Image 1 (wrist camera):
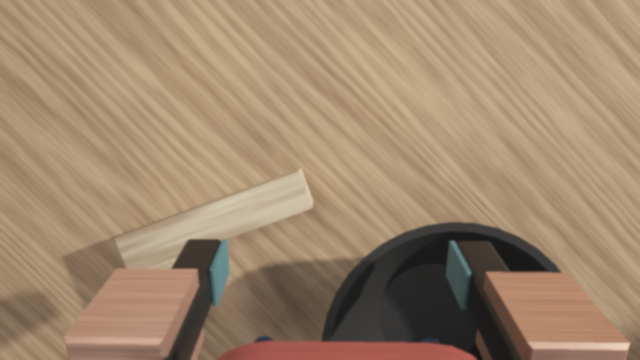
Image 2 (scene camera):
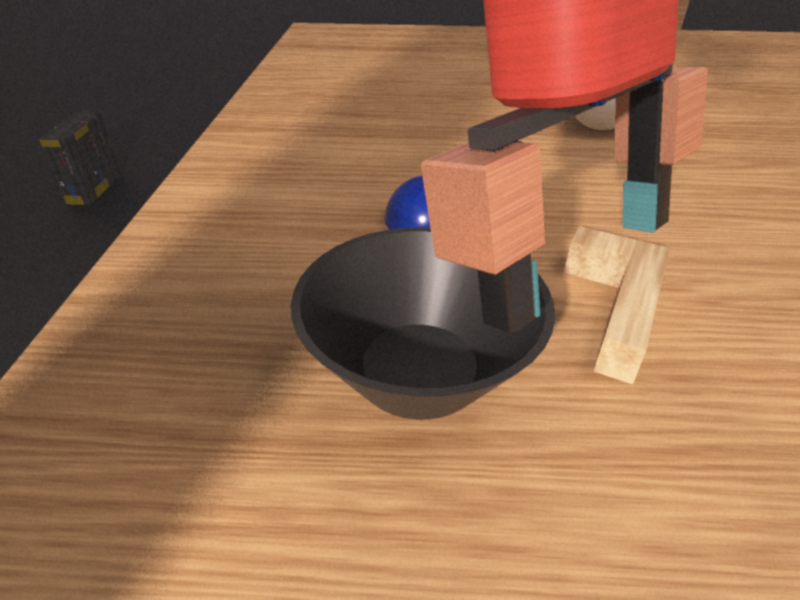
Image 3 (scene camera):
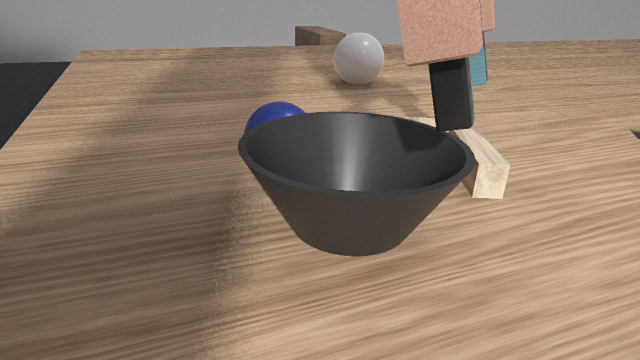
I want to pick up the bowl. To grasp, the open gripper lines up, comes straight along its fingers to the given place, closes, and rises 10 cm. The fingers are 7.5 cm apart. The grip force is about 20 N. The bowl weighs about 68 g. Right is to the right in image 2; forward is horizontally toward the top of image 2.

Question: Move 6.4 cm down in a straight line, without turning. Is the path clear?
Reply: No
